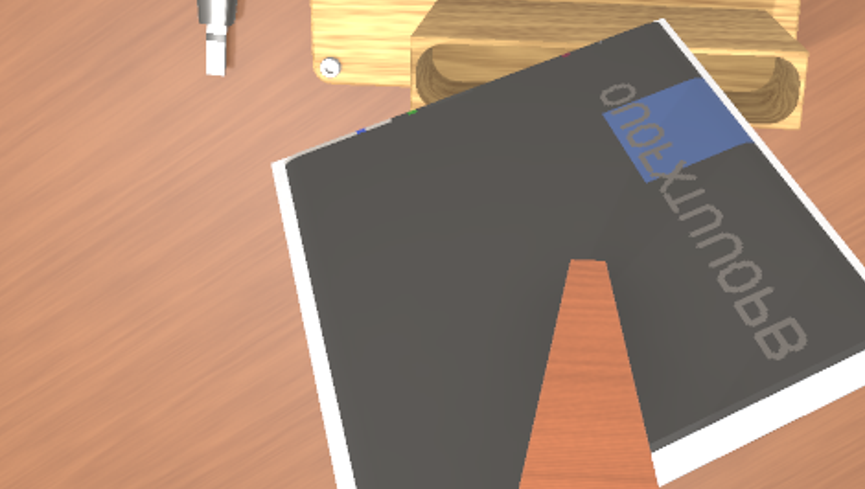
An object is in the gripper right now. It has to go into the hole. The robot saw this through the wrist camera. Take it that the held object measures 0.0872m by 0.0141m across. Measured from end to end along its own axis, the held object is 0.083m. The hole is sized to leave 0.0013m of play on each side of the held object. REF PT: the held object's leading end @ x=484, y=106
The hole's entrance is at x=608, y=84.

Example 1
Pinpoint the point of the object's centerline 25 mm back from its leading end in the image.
x=525, y=188

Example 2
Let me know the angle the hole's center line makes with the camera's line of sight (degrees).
17

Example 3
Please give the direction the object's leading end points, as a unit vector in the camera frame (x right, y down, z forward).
[-0.38, -0.60, 0.70]

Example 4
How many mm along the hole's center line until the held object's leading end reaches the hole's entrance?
19.2 mm

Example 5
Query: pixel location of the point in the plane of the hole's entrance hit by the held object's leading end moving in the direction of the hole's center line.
x=492, y=80

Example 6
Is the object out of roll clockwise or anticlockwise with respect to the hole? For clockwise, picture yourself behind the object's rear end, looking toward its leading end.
Anticlockwise

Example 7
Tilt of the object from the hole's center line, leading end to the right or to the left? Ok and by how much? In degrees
24° left

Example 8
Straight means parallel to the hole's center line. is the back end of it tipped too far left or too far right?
right

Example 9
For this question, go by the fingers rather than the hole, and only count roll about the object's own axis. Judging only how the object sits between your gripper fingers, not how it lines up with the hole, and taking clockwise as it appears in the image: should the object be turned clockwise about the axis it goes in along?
Yes

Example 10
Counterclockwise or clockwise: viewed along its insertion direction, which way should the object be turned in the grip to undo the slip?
It should be turned clockwise in the grip.

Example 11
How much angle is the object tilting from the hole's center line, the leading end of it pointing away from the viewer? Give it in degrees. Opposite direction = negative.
-23

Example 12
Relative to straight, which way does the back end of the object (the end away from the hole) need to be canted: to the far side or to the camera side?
Camera side

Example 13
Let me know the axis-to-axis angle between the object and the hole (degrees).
33
